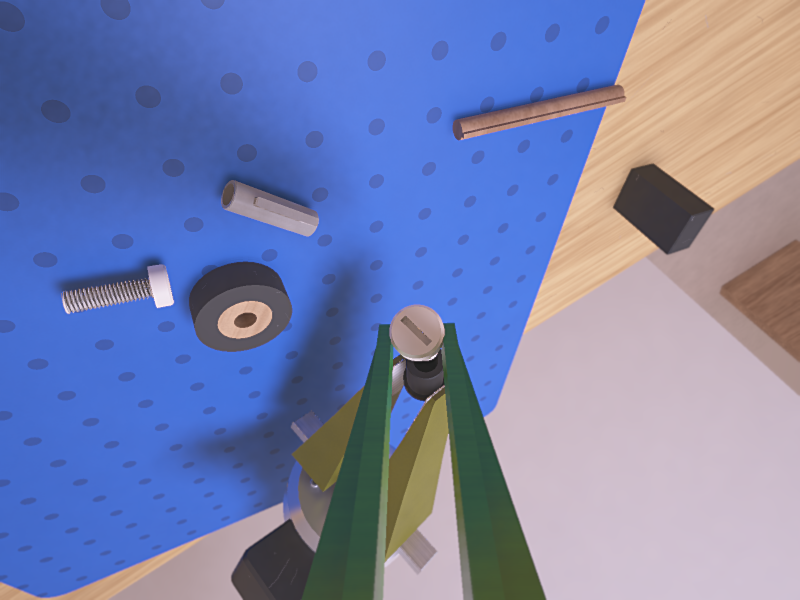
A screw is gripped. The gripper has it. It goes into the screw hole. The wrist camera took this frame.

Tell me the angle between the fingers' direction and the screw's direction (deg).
45 degrees

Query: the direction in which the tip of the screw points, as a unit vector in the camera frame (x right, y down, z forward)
[0.14, 0.25, 0.96]

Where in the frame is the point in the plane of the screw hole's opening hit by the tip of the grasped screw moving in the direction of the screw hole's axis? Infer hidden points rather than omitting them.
(426, 363)

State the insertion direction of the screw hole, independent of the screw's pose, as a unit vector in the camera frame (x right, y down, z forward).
[0.03, 0.45, 0.89]

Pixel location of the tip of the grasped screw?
(427, 349)

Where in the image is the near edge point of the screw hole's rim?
(425, 372)

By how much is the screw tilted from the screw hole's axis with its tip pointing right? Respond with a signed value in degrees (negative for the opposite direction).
6

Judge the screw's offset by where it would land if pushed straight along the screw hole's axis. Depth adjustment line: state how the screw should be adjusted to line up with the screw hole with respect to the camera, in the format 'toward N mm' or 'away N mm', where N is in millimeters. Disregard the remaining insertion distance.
away 1.3 mm

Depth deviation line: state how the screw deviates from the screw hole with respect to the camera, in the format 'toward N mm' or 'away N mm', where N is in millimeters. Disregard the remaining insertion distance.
toward 1.3 mm

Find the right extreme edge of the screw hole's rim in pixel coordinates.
(438, 361)

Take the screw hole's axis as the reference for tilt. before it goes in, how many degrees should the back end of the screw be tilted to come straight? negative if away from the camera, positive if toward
-13°

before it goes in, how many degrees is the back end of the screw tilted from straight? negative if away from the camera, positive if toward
+13°

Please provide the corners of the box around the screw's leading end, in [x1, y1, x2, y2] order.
[415, 337, 438, 360]

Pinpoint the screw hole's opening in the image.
(425, 360)

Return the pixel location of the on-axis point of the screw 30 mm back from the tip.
(417, 332)
